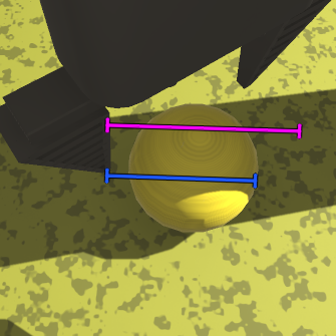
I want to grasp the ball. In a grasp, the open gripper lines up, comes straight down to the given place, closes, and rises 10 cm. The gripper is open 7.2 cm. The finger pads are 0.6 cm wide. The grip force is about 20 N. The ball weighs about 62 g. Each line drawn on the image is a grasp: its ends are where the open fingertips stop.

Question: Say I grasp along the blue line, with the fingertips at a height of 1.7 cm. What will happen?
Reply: It's held firmly, and lifts cleanly.
